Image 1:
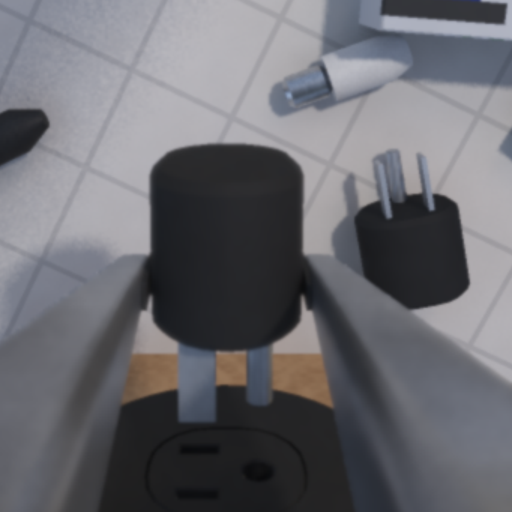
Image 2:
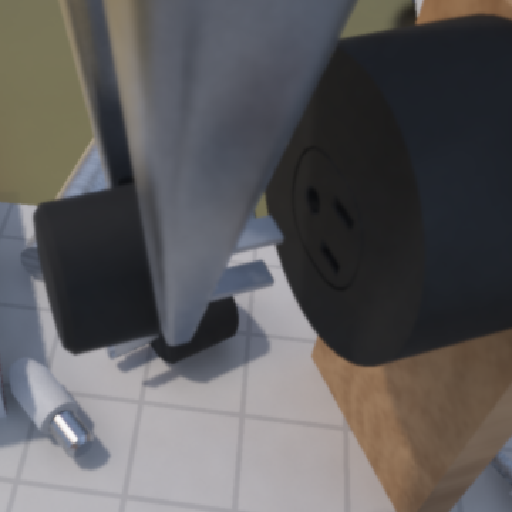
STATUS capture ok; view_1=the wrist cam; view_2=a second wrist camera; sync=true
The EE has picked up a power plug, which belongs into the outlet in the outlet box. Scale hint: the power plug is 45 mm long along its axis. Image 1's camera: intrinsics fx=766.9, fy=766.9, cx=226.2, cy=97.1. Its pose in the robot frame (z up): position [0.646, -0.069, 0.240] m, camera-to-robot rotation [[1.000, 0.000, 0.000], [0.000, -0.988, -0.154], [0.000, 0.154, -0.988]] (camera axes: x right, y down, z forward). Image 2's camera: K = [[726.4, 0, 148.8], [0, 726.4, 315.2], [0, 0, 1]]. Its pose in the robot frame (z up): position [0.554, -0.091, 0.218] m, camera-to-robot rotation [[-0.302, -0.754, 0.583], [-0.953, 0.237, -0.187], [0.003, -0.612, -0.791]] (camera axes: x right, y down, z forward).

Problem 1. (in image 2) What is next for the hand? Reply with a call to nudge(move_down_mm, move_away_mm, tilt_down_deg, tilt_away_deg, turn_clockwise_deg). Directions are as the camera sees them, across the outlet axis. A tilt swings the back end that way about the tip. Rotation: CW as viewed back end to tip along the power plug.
nudge(0.1, -0.1, 0, 0, 0)
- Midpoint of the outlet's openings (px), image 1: (226, 470)
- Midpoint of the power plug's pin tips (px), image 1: (226, 401)
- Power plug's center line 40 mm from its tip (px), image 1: (226, 187)
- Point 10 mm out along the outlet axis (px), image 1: (226, 419)
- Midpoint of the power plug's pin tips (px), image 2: (263, 233)
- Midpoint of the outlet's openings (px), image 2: (324, 219)
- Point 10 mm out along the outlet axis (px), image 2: (280, 229)
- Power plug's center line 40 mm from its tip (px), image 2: (72, 277)
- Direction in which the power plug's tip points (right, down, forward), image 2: [0.95, -0.23, 0.19]
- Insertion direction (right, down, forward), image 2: [0.95, -0.24, 0.19]
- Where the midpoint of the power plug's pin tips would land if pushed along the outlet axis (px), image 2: (324, 219)
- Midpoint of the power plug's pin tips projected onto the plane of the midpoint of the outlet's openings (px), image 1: (226, 470)
